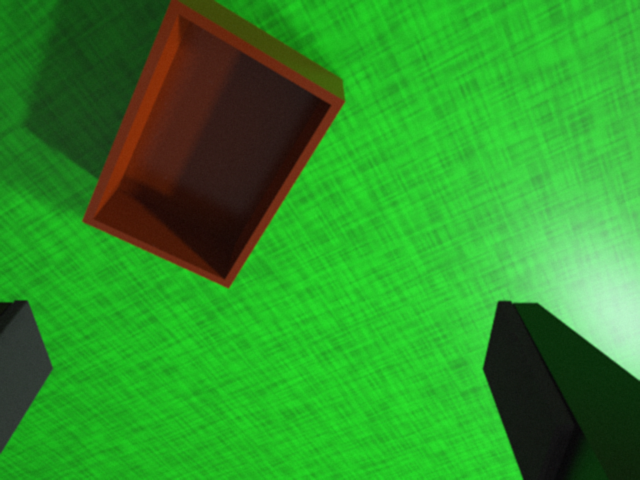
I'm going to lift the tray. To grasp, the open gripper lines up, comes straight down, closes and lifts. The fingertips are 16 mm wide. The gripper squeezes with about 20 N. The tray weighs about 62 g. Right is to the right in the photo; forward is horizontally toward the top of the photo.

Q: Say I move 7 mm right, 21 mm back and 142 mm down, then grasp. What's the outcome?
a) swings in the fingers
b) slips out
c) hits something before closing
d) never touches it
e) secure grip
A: e

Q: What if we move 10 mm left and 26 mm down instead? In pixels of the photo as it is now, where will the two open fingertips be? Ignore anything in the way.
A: [53, 254] and [411, 254]

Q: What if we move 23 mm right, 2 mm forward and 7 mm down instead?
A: [181, 301] and [606, 302]
